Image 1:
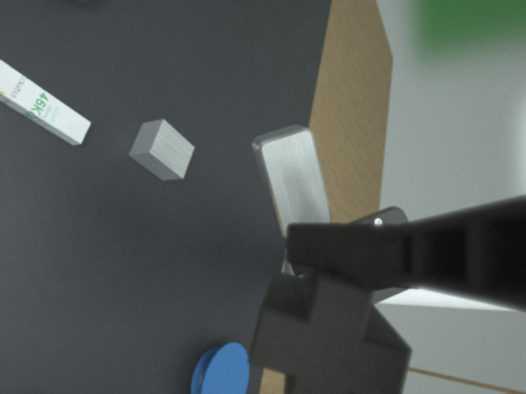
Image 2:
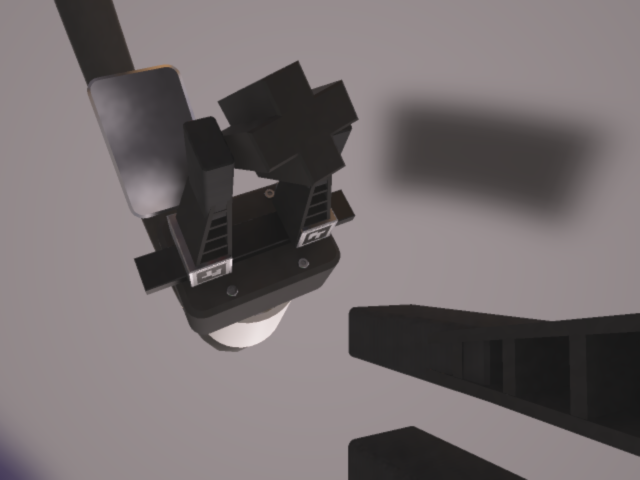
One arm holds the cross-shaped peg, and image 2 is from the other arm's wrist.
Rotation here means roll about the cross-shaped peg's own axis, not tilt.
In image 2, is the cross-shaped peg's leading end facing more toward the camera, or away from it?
toward
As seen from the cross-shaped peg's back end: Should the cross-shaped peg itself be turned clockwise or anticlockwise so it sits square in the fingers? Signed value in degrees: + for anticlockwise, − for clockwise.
13.3
